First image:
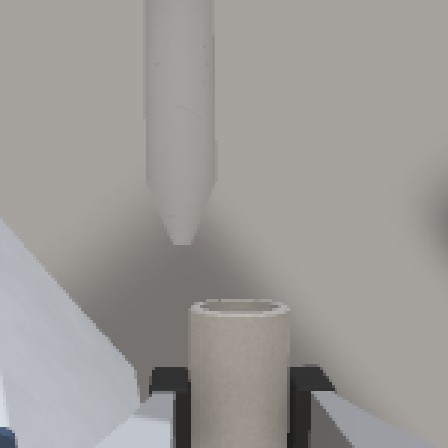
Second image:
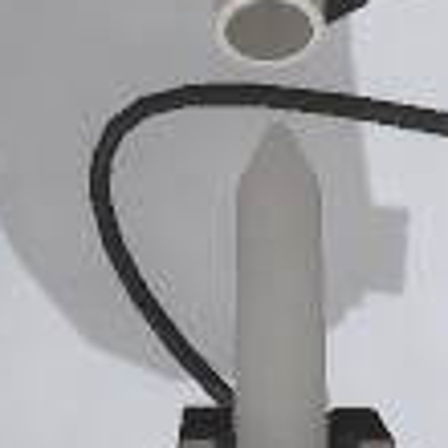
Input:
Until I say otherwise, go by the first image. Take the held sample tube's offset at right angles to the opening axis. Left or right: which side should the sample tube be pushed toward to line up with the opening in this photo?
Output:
right
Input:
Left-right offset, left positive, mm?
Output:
9.5 mm
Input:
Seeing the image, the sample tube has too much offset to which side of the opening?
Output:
The left
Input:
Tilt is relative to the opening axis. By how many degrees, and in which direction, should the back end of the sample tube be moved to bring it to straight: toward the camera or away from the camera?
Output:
2°, toward the camera
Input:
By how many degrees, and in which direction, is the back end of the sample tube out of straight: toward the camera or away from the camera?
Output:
2°, away from the camera
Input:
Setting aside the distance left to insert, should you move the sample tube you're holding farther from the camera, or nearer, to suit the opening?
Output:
Nearer
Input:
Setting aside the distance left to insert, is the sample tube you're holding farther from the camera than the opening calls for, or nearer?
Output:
Farther
